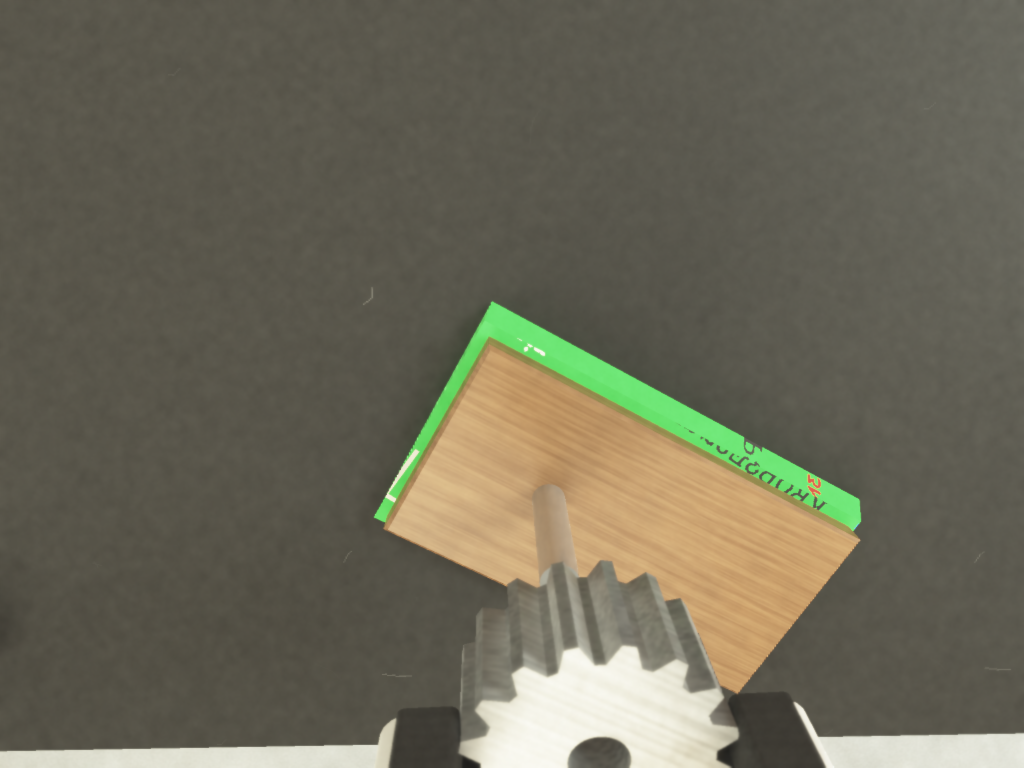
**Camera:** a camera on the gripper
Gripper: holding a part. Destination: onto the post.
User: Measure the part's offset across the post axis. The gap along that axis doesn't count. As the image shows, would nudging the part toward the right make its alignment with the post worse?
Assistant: Yes

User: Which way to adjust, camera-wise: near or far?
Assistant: Near.

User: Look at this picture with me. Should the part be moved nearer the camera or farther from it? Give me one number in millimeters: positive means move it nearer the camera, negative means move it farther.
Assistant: +4.7 mm
